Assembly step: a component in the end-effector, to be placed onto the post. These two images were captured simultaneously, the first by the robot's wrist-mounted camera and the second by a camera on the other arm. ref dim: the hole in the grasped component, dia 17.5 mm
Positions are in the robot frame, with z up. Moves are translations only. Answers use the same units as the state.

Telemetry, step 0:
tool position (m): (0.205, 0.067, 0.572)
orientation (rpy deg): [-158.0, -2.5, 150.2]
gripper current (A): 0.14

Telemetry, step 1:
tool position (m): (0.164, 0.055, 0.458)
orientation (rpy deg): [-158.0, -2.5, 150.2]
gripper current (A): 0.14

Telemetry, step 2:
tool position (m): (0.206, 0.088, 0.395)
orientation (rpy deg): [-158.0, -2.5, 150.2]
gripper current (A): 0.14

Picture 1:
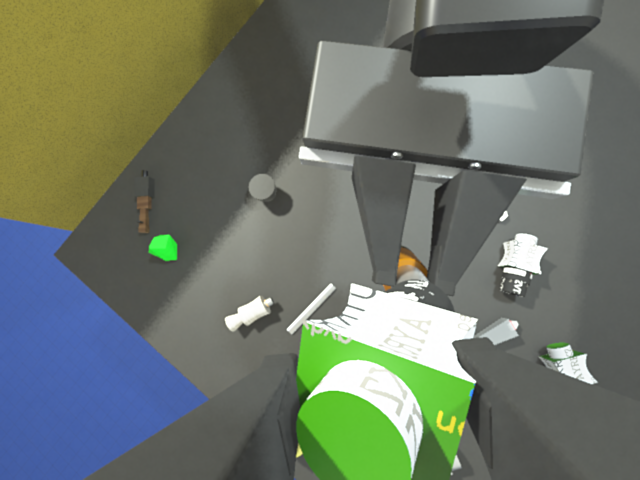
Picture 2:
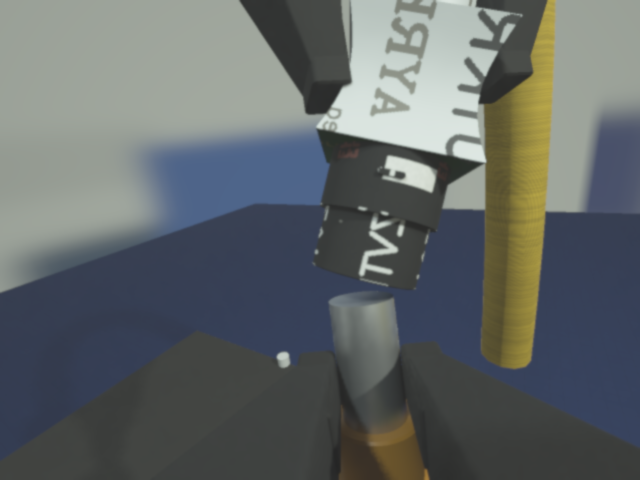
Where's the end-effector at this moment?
(0.206, 0.088, 0.395)

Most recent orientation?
[-158.0, -2.5, 150.2]
